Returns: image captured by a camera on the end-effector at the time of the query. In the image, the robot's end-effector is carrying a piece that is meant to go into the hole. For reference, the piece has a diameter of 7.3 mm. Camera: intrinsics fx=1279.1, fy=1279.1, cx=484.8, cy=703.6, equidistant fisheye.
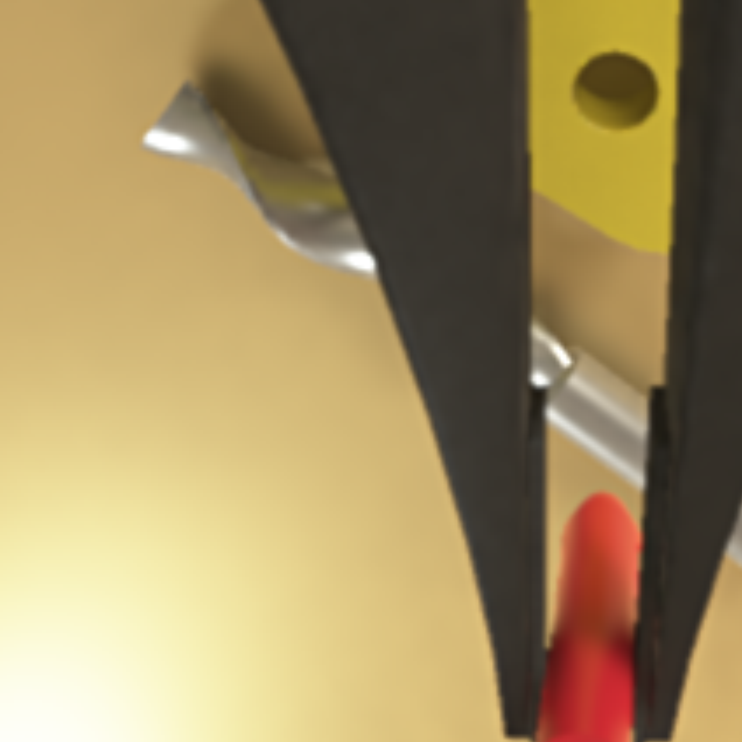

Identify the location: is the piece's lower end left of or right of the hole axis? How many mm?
3.0 mm left

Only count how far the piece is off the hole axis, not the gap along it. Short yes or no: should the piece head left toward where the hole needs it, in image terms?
No
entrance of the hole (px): (615, 92)
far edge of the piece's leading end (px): (602, 531)
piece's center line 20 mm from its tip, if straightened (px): (603, 649)
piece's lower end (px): (602, 511)
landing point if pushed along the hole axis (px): (599, 321)

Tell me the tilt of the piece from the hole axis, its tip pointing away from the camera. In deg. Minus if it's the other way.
+4.6

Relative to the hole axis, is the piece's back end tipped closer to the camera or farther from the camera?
closer

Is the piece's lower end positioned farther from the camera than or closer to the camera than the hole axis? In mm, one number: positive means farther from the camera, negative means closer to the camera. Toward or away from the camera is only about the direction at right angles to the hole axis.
+29.9
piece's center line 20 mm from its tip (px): (592, 635)
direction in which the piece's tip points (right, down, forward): [0.12, -0.65, 0.75]

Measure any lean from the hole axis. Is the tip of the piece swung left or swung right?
It's swung right.

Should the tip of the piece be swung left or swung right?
It should be swung left.
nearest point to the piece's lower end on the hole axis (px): (626, 232)
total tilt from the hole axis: 5.2°
